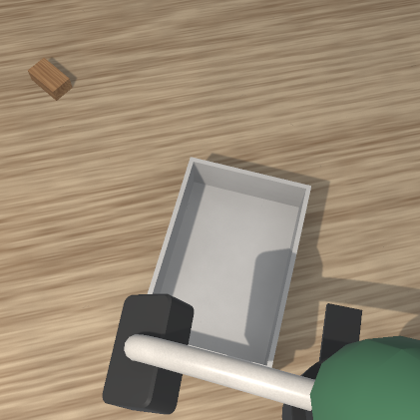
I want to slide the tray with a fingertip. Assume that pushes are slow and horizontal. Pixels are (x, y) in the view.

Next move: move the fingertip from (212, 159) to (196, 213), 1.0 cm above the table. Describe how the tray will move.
It slides, and turns counterclockwise by about 15° (seen from above).
